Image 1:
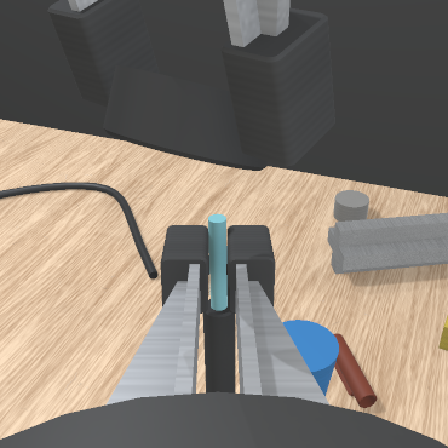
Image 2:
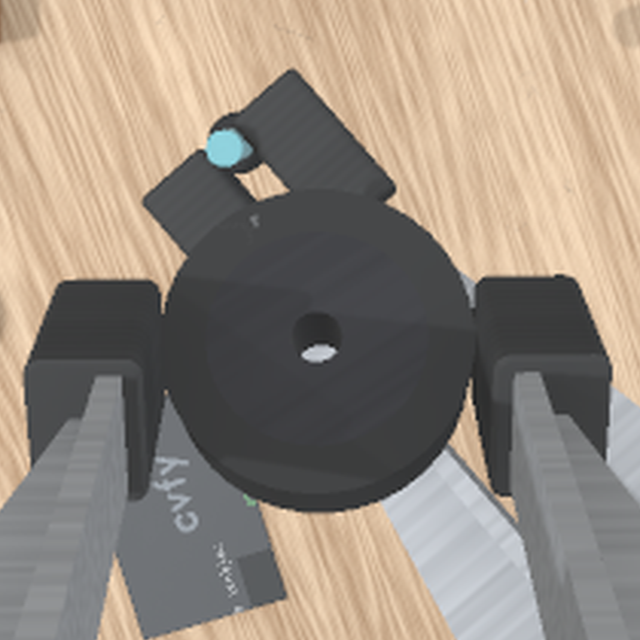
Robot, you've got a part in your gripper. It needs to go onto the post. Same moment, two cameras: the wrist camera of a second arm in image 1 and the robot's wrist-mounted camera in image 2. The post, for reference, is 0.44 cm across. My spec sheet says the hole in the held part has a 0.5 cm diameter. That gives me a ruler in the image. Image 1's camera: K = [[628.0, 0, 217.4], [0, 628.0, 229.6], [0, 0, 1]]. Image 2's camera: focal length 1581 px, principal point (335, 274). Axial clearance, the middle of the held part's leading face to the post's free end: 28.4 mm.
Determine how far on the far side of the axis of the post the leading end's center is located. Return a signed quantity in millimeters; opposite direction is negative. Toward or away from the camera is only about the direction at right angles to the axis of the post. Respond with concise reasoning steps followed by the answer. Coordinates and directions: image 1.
Leading end at (184, 150), post at (217, 218)
Gap along the axis ≈ 28.4 mm
Pushed straight on, it lands at (190, 276)
Its miss has a component of 57.3 px to the near side
Scale that way ≈ 2.35 px/mm
Offset = 57.3 / 2.35 = 24.4 mm
Final answer: -24.4
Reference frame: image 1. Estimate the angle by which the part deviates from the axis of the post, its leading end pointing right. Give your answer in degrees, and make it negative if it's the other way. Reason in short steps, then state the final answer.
Leading end at (184, 150)
10 mm back along its center line: (197, 97)
If it were straight, that would be at (182, 98)
The difference has a component of 14.7 px right
At about 5.57 px/mm, that's 14.7 / 5.57 = 2.6 mm
Its rear end leans asin(2.6 / 10) = 15° that way, so its leading end points left
Final answer: -15
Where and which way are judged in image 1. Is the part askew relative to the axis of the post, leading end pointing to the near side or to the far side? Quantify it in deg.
19° to the near side
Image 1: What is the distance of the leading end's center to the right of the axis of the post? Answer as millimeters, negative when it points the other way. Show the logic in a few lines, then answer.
Leading end at (184, 150), post at (217, 218)
Gap along the axis ≈ 28.4 mm
Pushed straight on, it lands at (190, 276)
Its miss has a component of 28.1 px left
Scale that way ≈ 4.44 px/mm
Offset = 28.1 / 4.44 = 6.3 mm
Final answer: -6.3
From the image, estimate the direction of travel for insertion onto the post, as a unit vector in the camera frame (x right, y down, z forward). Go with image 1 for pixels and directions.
[0.02, 0.86, 0.51]
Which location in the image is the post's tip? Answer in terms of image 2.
(224, 148)
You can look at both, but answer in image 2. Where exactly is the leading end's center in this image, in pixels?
(321, 368)
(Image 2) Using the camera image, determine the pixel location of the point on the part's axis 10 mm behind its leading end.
(317, 341)
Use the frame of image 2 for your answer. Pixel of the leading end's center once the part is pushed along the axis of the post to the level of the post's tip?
(324, 329)
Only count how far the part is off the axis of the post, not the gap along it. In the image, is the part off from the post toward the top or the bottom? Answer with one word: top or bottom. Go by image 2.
bottom
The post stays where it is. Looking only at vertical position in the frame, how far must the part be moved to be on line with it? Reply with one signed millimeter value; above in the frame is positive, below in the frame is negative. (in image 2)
+22.1 mm
